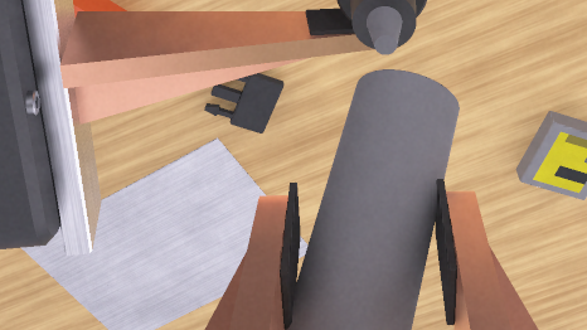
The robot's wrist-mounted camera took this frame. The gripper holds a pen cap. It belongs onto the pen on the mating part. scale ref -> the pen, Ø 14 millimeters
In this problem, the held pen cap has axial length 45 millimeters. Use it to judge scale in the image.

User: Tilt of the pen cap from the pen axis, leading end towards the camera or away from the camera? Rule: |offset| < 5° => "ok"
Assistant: towards
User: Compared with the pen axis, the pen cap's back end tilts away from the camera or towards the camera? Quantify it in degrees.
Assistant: 28° away
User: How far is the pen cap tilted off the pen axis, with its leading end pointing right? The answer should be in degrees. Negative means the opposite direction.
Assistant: 18
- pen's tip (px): (385, 45)
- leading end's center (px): (408, 96)
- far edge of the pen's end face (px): (386, 55)
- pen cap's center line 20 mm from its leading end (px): (378, 210)
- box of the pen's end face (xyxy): [374, 35, 397, 54]
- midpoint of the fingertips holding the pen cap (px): (367, 206)
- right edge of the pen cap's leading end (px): (459, 106)
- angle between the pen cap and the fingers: 33°
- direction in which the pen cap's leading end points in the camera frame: [0.24, -0.80, 0.55]
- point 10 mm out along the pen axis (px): (387, 73)
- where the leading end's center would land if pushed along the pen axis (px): (402, 44)
